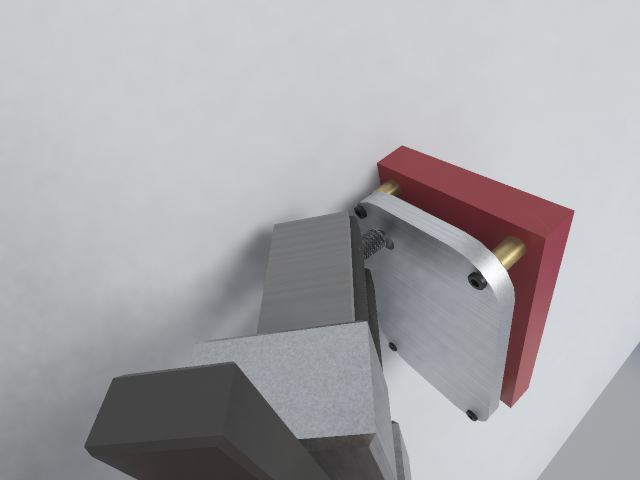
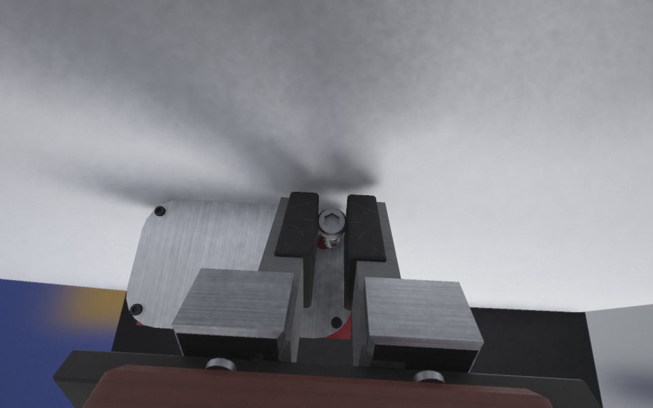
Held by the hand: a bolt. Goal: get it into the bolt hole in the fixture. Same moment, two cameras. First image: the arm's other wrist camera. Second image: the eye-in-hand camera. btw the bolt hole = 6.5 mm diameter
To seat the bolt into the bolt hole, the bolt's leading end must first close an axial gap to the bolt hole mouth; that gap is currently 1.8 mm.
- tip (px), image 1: (379, 236)
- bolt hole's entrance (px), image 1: (385, 240)
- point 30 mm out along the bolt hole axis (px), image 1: (297, 309)
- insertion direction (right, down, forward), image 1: [0.76, -0.57, 0.31]
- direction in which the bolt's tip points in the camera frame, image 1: [0.80, -0.54, 0.26]
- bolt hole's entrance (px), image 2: (323, 241)
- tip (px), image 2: (331, 240)
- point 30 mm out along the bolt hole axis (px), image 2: (322, 218)
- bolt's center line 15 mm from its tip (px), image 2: (331, 228)
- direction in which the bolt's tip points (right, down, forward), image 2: [0.01, 0.39, 0.92]
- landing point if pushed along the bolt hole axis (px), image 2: (331, 241)
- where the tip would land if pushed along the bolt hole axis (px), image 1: (384, 232)

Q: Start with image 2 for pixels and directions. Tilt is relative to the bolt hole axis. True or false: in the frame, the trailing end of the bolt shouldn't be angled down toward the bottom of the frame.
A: False

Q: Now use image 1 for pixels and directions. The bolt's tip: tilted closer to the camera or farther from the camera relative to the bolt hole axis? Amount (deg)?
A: 3 degrees closer
